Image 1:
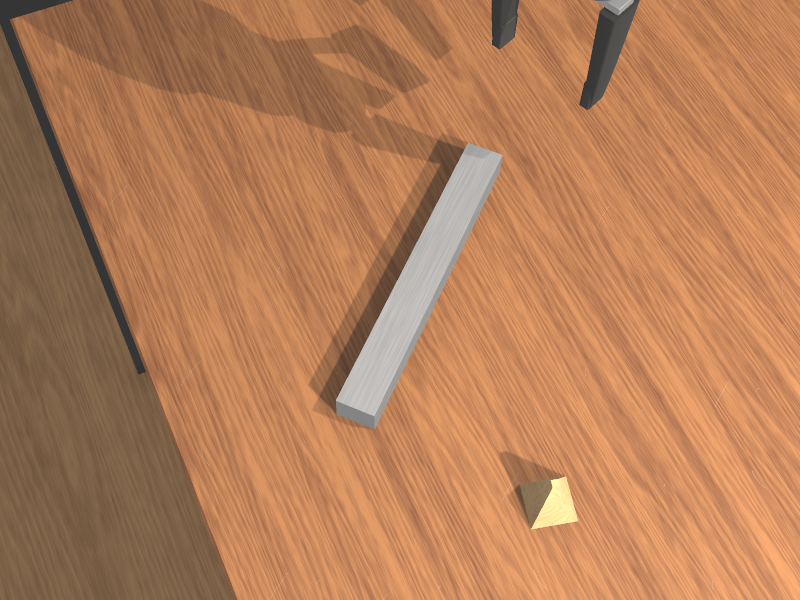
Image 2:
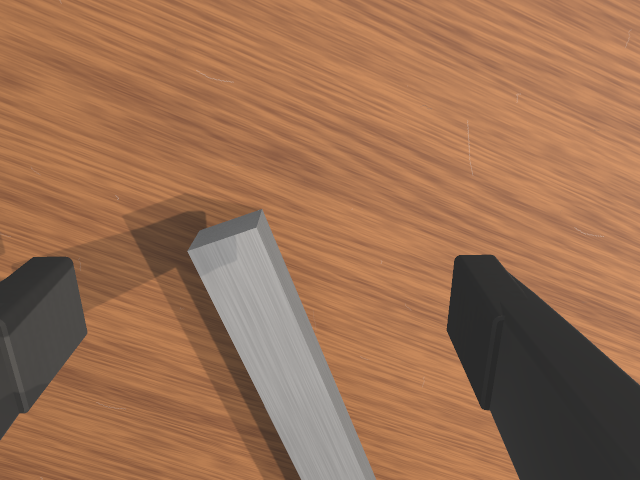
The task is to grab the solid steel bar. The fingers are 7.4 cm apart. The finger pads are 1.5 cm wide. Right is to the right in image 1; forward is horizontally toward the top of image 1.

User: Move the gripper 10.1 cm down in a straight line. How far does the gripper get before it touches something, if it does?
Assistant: All the way
